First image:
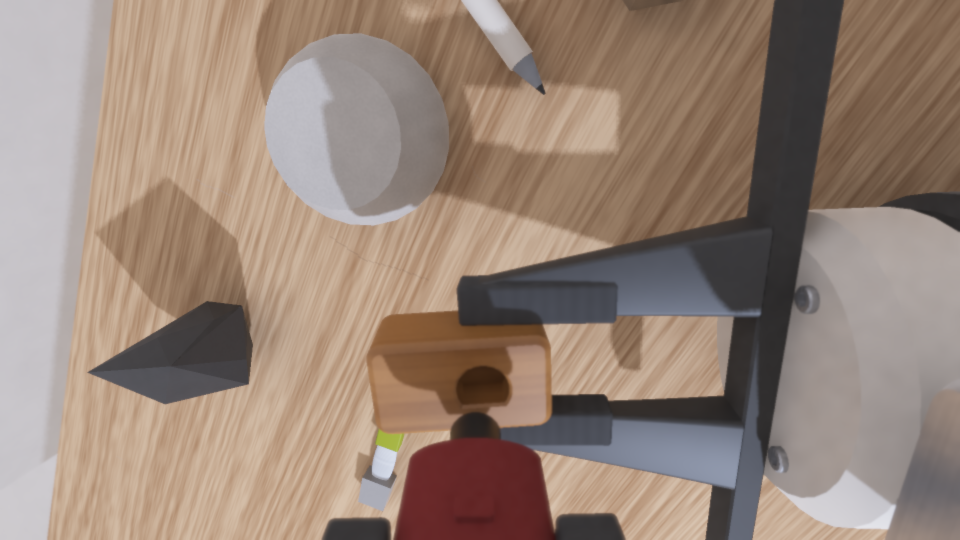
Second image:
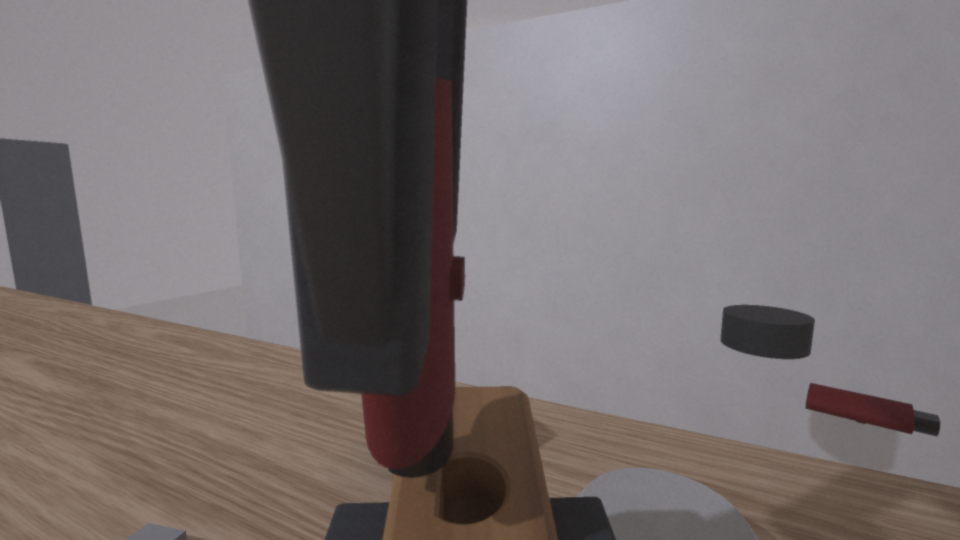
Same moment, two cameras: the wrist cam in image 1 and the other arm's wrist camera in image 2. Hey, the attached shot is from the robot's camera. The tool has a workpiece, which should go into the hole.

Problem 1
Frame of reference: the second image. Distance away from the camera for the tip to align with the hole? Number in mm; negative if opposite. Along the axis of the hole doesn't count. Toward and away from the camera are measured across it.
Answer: -2
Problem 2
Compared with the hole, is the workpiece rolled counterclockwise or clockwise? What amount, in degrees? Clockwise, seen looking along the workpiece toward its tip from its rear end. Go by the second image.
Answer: Clockwise, 3°
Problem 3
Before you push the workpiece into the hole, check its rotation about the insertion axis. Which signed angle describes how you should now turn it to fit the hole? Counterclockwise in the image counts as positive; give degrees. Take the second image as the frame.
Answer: +3°
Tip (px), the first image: (475, 432)
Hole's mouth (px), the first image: (483, 391)
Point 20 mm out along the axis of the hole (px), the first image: (486, 463)
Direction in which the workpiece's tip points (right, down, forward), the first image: [-0.01, -0.31, 0.95]
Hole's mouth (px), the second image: (465, 484)
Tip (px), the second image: (416, 450)
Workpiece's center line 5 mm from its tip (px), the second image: (414, 418)
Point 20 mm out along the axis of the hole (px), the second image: (463, 351)
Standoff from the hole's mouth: 4 mm
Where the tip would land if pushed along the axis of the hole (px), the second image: (417, 474)
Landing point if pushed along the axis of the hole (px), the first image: (475, 419)
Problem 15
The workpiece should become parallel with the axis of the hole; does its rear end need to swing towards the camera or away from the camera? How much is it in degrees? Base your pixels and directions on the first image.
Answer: 0°
